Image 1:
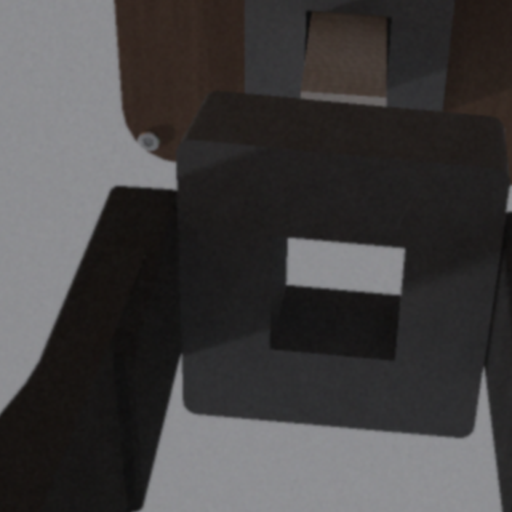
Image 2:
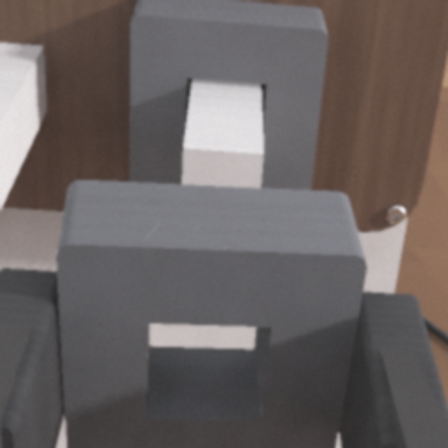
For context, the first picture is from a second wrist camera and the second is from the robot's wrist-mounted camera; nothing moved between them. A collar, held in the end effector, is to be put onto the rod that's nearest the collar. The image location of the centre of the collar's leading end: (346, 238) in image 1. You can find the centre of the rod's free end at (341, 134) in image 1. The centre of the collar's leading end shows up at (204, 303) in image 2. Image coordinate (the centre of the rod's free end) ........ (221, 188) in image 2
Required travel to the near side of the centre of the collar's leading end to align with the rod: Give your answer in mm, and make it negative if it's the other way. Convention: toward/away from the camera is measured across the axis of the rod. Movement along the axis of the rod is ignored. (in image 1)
-2.2
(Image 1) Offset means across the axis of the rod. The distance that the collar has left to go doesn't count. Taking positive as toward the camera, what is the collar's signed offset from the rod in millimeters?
+2.2 mm
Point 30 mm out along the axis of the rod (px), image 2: (217, 269)
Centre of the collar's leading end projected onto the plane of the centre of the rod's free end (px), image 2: (211, 199)
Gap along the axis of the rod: 36.4 mm
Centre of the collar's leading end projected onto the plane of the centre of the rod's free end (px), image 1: (352, 122)
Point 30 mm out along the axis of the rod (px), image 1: (335, 227)
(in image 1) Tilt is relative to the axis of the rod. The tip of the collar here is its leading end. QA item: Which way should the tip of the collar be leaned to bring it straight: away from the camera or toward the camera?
The tip should be leaned 4° toward the camera.
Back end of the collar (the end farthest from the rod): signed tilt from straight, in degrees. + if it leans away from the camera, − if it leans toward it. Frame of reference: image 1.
-4°
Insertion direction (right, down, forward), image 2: [-0.01, -0.59, 0.81]
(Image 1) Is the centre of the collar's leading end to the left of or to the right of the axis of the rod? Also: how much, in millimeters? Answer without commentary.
Right, 1.6 mm
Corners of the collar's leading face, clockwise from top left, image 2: (66, 178), (350, 191), (317, 407), (76, 401)
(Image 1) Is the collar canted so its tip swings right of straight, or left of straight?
Right
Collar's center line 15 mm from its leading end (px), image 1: (336, 293)
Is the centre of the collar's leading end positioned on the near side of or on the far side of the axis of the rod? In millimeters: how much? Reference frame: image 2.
Far side, 2.2 mm
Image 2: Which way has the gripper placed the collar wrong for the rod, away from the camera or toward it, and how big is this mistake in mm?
Away from the camera, 2.2 mm.
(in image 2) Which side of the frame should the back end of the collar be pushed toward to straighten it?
Left
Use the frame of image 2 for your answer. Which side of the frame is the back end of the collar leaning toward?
Right
